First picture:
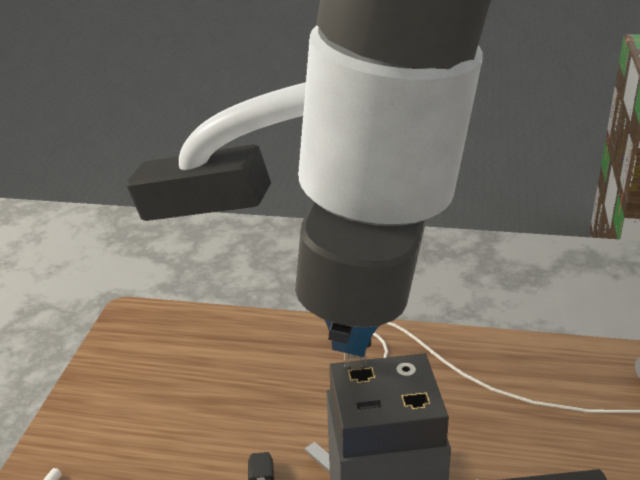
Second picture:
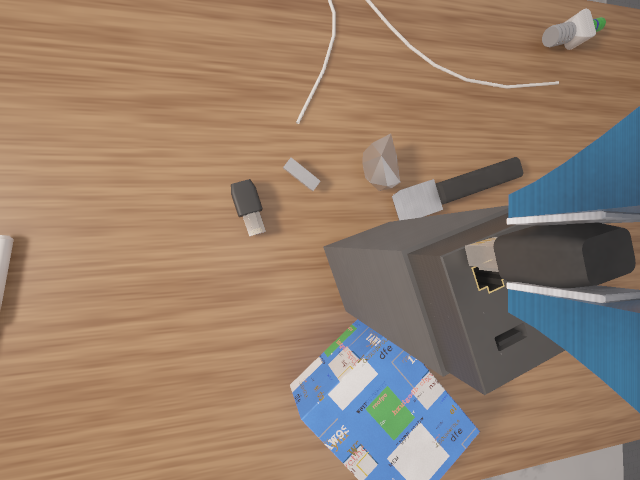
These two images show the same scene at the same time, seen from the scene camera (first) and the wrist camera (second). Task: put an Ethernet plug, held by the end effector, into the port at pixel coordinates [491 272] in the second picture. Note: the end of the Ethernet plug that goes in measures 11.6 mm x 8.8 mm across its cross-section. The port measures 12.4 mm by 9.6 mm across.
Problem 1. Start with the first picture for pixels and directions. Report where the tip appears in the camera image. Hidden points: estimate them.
(355, 362)

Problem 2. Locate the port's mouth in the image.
(361, 373)

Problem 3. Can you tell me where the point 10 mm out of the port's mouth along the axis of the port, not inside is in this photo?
(361, 359)

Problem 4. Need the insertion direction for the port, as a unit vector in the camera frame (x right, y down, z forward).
[0.04, 0.84, 0.55]

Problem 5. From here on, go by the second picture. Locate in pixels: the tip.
(481, 251)

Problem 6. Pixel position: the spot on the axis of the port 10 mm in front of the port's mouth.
(516, 275)

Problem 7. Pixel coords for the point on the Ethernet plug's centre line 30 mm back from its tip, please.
(574, 254)

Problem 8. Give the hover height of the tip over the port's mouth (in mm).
1.1 mm

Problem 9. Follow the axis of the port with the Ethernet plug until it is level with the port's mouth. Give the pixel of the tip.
(478, 251)

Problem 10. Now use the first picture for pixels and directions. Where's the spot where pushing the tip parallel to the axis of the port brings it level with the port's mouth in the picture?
(355, 364)

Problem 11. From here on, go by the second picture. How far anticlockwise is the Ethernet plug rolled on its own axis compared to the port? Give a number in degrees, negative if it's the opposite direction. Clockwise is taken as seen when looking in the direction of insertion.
-6

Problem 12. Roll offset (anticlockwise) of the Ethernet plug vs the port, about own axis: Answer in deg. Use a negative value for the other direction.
-6

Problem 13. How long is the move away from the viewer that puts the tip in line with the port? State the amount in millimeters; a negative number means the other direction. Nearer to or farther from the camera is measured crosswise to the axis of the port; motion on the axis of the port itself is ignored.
+5.3

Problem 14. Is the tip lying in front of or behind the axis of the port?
in front
